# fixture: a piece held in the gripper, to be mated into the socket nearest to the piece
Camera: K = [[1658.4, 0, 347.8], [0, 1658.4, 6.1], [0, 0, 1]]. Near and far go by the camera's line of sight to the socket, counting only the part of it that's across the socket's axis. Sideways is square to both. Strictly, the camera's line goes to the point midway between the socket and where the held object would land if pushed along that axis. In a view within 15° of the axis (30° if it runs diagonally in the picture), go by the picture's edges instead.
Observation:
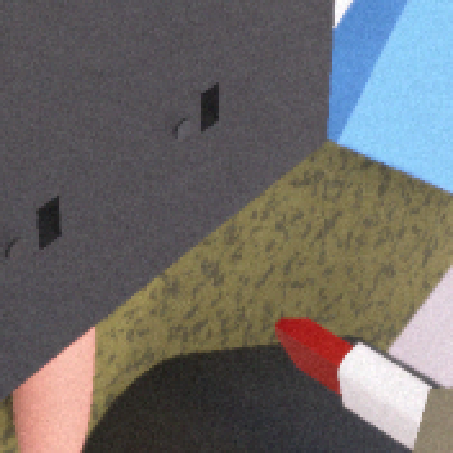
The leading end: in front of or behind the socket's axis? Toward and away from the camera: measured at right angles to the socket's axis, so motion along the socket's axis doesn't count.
In front

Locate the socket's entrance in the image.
(49,223)

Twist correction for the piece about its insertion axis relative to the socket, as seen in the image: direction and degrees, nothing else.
clockwise 12.5°

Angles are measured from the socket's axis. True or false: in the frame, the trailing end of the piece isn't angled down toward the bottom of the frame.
False

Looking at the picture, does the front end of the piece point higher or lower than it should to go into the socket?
higher

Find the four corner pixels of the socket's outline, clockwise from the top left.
(36,210), (58,194), (61,235), (39,251)

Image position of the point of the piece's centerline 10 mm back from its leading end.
(380,392)

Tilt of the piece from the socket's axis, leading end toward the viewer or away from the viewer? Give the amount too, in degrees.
Away, 2.1 deg

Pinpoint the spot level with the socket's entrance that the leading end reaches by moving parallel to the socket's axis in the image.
(49,191)

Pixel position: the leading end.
(279,327)

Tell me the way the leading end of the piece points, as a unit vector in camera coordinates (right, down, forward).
[-0.77, -0.38, 0.51]

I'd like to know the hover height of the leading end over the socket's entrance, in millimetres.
25 mm
